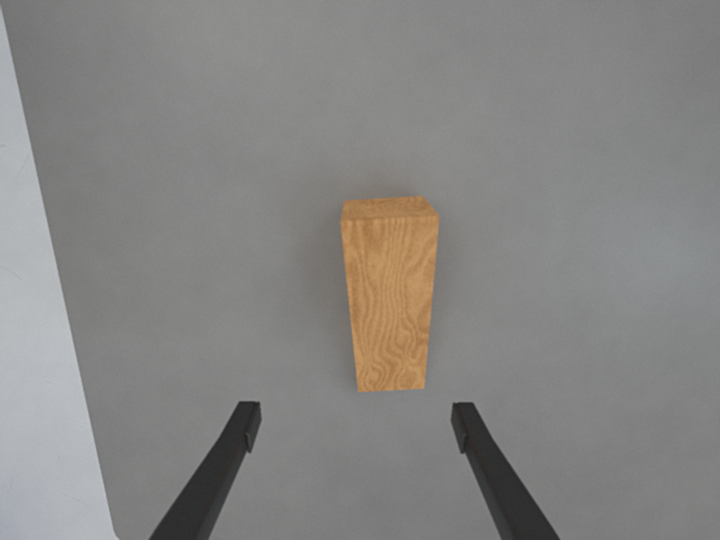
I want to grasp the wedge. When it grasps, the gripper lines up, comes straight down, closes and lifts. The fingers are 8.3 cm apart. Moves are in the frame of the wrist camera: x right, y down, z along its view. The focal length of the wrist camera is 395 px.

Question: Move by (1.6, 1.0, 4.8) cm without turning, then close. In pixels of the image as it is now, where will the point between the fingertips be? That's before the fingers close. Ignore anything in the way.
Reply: (386, 397)

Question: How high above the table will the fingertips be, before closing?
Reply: 1.5 cm

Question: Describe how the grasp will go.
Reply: The fingers miss it, and close on air.
